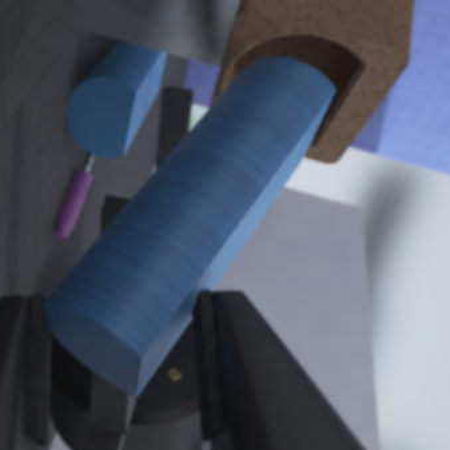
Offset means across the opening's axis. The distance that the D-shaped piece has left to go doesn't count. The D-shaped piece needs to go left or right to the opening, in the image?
Right

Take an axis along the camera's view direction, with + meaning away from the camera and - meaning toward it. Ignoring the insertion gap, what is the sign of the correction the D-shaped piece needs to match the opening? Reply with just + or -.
+

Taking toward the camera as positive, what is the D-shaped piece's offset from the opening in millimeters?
0.7 mm

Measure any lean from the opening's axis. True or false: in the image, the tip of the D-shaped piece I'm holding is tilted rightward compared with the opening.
True

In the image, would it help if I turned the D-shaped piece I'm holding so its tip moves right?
No

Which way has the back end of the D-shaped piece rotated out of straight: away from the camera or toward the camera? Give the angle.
Toward the camera, 5°

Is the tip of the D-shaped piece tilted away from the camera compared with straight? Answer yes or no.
yes

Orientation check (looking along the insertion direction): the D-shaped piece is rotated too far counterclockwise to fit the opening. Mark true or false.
True
